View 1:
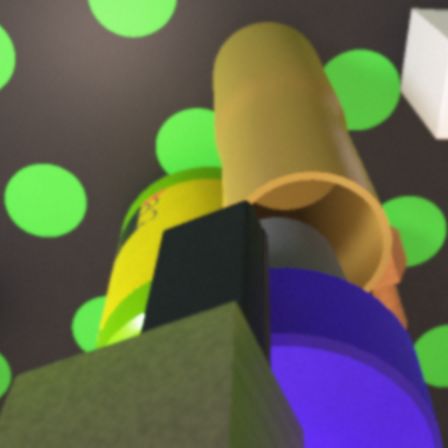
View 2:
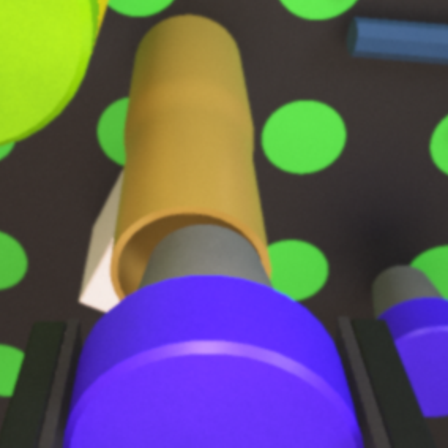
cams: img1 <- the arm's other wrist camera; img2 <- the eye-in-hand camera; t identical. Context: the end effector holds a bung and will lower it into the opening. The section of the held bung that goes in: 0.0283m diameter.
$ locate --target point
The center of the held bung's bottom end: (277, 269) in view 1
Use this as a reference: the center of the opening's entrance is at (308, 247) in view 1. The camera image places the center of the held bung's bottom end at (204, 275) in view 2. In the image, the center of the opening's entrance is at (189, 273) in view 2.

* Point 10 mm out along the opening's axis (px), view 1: (315, 277)
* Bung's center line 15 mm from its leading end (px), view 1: (280, 324)
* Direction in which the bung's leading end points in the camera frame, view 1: [0.07, -0.33, 0.94]
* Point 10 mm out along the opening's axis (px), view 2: (190, 309)
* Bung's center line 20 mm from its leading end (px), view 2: (207, 351)
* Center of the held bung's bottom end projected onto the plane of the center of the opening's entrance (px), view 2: (203, 249)
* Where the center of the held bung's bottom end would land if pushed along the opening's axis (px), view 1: (274, 246)

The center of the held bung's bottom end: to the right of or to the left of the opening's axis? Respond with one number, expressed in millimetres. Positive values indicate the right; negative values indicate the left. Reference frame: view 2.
+2.8

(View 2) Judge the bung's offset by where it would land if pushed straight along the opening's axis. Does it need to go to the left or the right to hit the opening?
left

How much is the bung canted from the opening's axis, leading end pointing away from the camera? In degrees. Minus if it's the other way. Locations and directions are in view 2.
+4.0

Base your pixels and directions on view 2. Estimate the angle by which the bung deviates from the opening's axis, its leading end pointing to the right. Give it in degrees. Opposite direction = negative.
+0.1

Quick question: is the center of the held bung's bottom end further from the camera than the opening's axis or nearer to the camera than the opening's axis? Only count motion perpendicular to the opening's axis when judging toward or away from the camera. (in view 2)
Nearer

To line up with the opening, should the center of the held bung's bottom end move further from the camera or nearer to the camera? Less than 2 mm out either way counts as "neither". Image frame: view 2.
Further
